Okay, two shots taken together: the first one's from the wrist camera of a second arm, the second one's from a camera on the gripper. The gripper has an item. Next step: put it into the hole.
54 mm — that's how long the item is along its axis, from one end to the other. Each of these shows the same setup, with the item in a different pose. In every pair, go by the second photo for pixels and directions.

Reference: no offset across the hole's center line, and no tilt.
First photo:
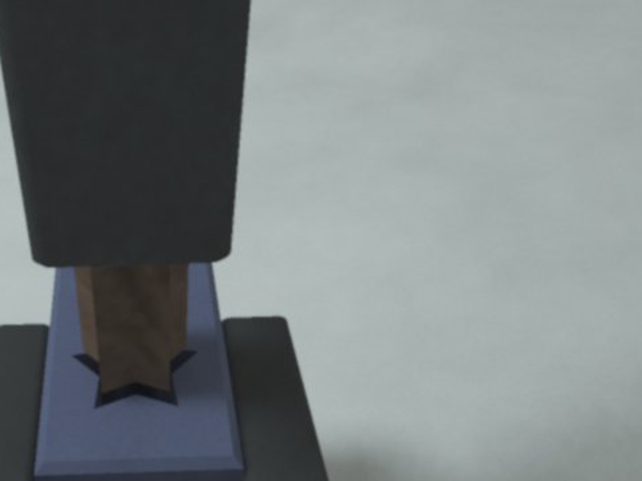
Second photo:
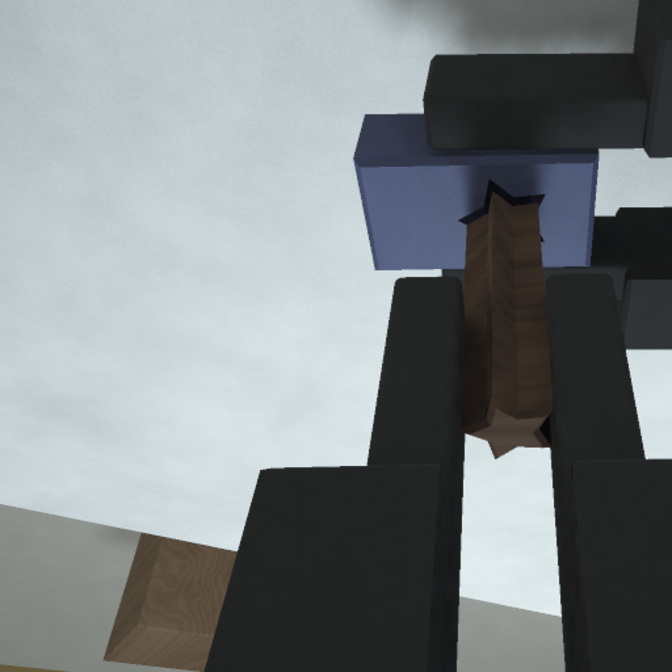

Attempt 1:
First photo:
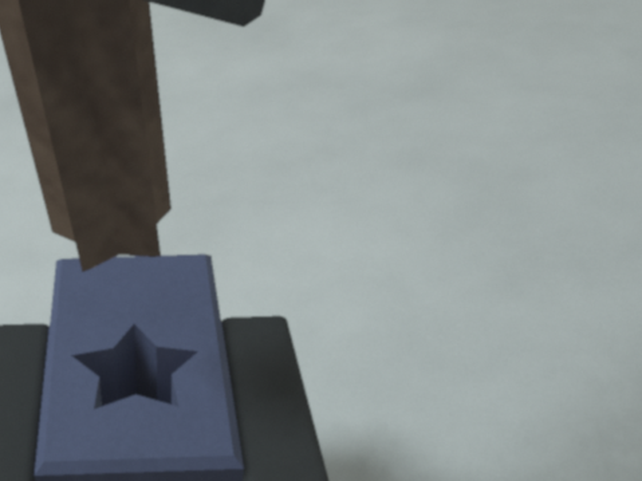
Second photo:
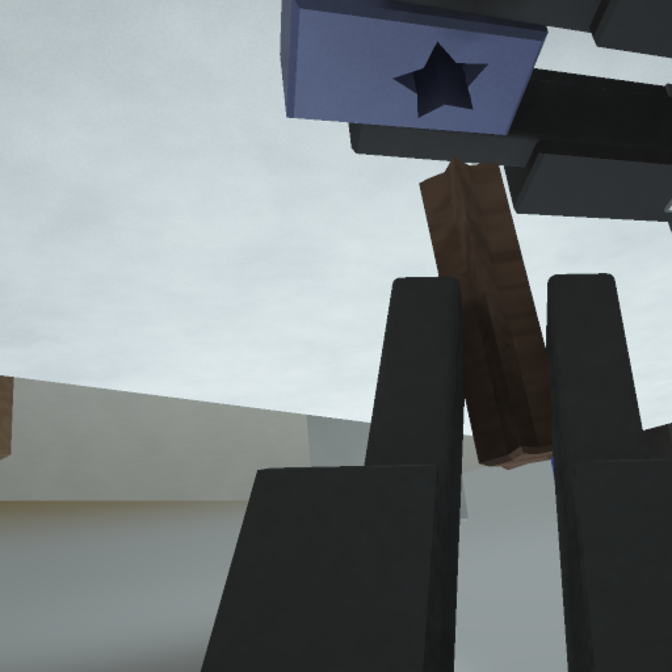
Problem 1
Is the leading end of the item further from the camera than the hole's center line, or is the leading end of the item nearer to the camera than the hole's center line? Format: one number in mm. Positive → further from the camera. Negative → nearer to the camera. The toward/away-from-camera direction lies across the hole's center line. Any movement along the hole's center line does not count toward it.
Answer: 1.6
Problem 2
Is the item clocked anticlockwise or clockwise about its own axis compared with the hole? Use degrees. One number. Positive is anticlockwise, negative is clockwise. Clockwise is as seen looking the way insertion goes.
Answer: 7.5
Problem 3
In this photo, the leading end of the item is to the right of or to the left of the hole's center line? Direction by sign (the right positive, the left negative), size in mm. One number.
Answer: -0.6

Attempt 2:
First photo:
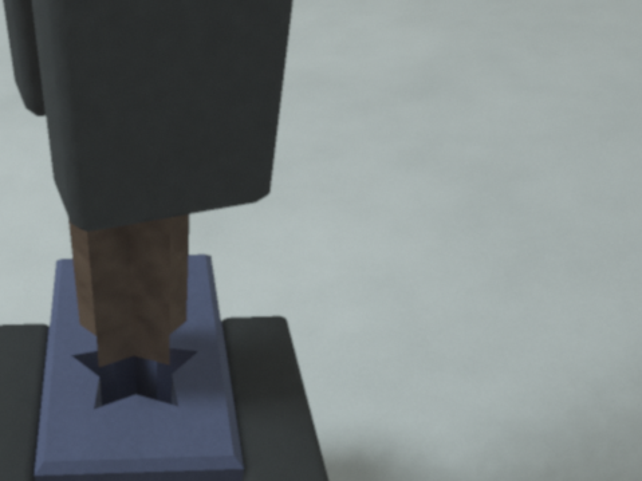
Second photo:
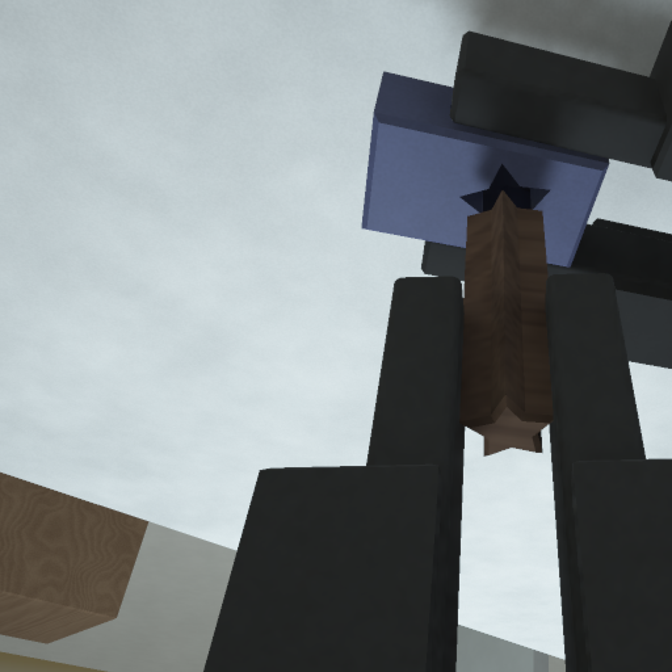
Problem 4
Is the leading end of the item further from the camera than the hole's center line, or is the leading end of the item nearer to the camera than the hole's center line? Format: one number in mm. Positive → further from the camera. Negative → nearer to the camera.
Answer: 0.0
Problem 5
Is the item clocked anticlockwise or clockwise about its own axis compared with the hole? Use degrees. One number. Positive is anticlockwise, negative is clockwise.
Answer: 0.0
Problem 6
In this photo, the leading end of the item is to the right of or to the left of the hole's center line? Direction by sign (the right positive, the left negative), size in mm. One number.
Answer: -0.1

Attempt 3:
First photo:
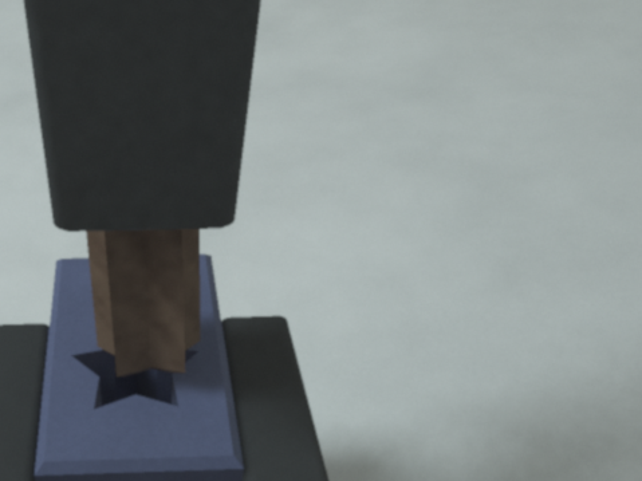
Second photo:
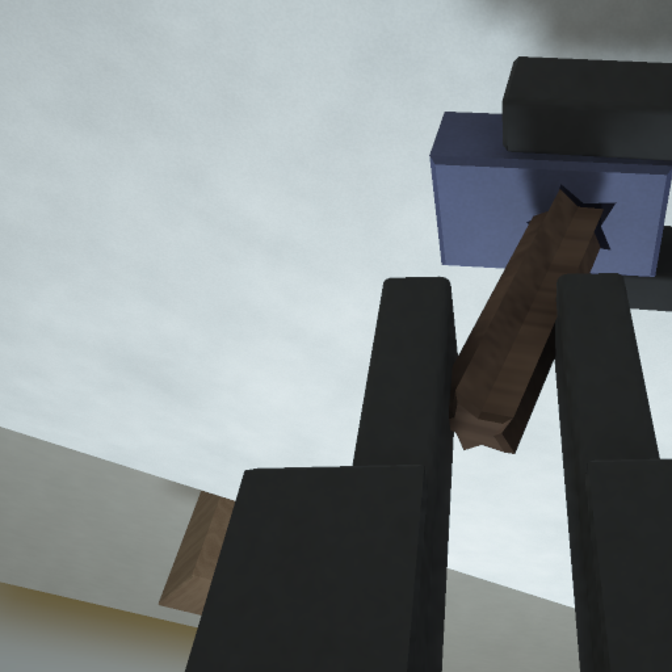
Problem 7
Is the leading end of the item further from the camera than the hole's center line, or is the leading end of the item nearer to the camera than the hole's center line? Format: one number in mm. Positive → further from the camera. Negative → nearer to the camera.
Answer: -2.1
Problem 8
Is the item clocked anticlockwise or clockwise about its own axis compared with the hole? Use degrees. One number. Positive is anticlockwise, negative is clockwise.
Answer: 0.5
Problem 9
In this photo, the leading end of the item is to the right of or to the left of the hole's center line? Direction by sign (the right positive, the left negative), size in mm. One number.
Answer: -0.5

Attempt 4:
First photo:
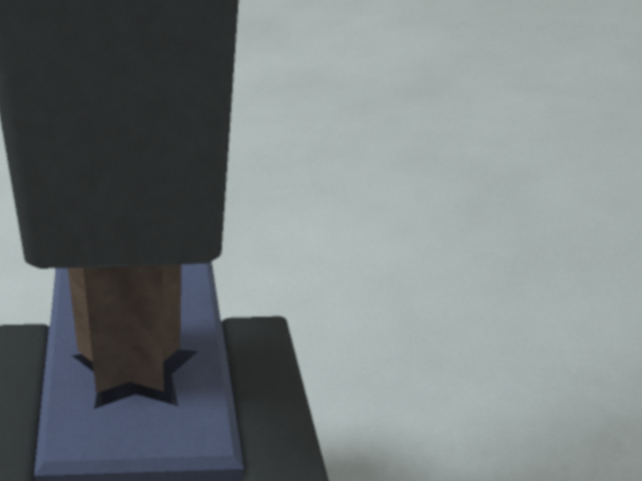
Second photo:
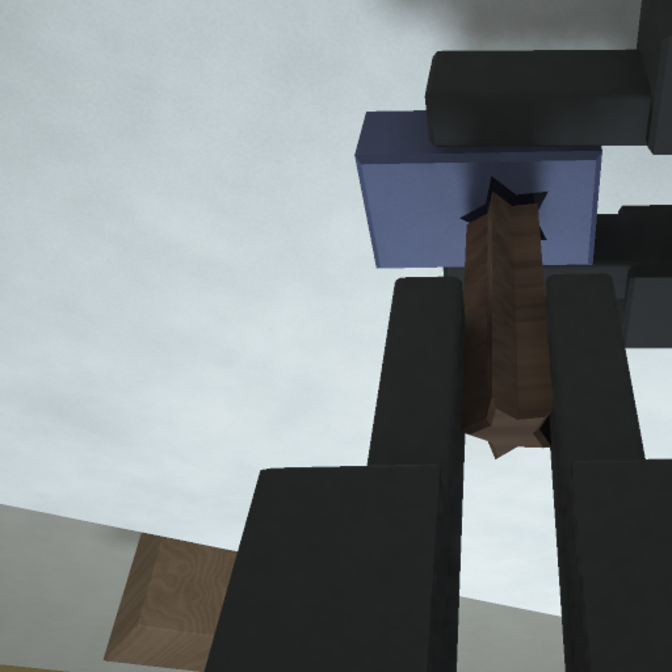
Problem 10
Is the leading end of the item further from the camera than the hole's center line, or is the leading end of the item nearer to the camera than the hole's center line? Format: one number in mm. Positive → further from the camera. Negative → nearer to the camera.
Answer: 0.8
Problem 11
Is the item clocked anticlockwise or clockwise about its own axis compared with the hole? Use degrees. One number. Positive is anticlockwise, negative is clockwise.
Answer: 0.0
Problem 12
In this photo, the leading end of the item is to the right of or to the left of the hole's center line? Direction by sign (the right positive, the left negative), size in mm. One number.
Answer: -0.5

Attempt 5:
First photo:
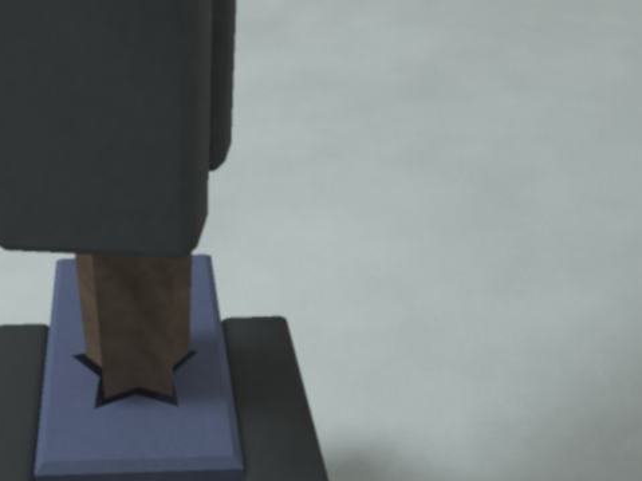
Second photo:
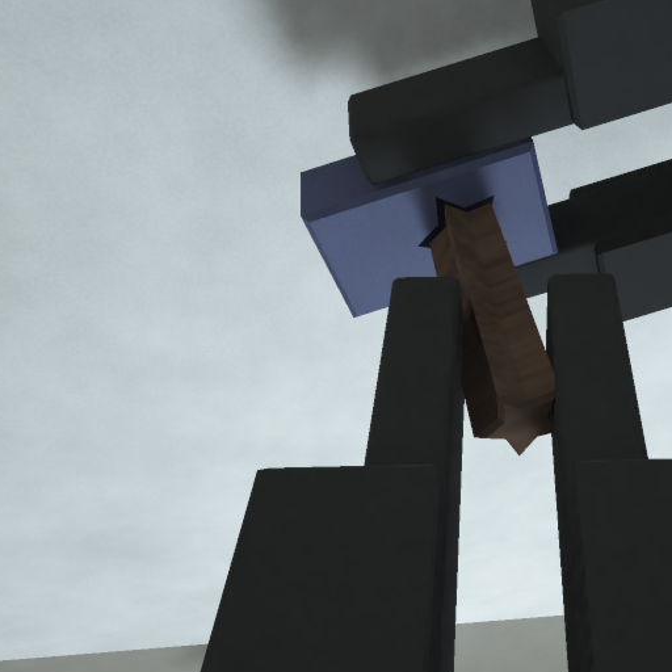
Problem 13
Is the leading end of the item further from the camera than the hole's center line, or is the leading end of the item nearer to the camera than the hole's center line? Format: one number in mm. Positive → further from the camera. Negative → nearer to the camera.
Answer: -0.4
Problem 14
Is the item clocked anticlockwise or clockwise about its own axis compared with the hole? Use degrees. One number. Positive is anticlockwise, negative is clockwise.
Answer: 0.0
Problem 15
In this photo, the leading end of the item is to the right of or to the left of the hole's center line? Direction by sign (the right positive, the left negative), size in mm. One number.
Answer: 0.6
